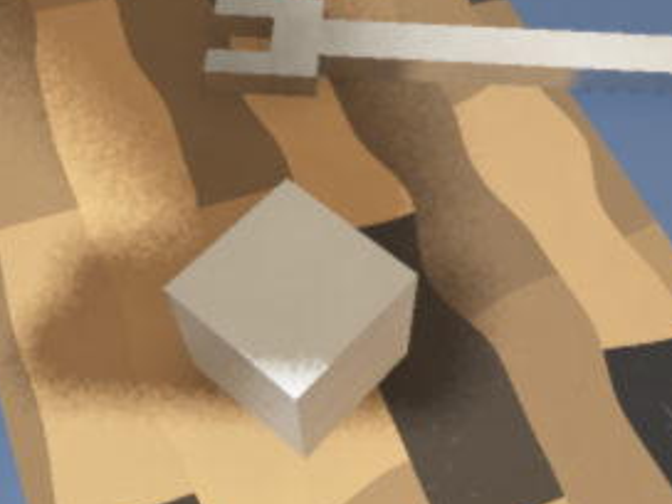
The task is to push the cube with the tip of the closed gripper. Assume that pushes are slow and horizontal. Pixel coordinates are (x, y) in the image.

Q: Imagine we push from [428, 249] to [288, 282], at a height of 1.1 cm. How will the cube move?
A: It slides, and turns counterclockwise by about 35° (seen from above).

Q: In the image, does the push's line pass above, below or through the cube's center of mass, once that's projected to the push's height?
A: Above it

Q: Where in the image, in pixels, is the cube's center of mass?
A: [296, 323]

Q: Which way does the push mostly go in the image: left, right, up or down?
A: left
